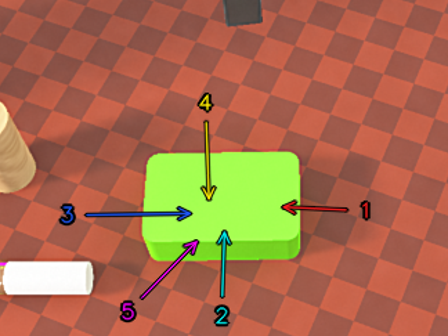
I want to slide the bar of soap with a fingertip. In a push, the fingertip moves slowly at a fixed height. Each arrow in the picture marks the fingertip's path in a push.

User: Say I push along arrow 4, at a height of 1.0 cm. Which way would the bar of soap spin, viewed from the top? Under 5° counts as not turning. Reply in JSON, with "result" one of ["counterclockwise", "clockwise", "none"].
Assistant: {"result": "counterclockwise"}
